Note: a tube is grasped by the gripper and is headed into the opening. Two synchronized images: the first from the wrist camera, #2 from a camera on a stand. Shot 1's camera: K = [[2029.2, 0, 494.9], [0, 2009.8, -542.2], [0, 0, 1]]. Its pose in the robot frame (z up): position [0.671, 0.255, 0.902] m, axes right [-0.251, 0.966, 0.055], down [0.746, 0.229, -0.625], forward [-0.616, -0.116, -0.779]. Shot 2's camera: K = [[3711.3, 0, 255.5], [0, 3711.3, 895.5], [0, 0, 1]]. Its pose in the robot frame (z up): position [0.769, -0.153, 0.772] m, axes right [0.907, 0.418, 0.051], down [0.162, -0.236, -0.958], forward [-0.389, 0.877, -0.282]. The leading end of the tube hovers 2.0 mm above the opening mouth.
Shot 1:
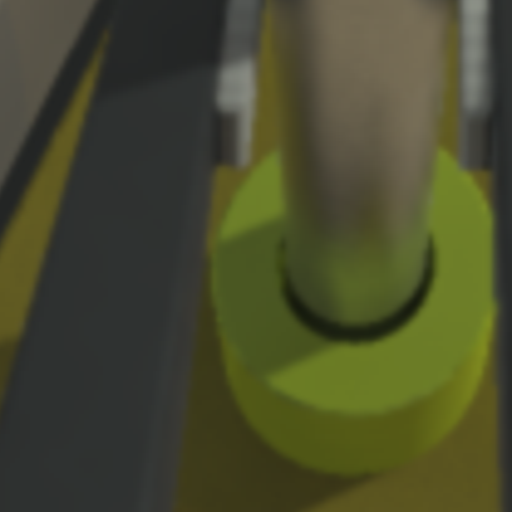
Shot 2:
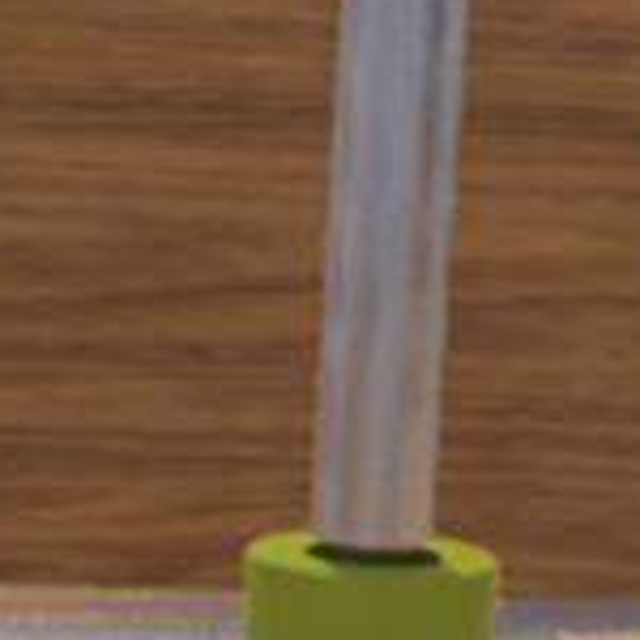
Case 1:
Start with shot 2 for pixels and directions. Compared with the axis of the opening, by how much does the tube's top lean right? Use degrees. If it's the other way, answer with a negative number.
0
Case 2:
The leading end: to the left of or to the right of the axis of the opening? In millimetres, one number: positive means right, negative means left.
-0.4
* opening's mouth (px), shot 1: (356, 261)
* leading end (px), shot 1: (356, 251)
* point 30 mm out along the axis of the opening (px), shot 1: (356, 157)
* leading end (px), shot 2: (370, 536)
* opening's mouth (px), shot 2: (373, 554)
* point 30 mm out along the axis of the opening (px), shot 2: (389, 291)
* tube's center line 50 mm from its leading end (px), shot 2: (399, 92)
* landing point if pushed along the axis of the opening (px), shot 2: (369, 553)
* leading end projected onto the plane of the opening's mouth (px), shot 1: (356, 257)
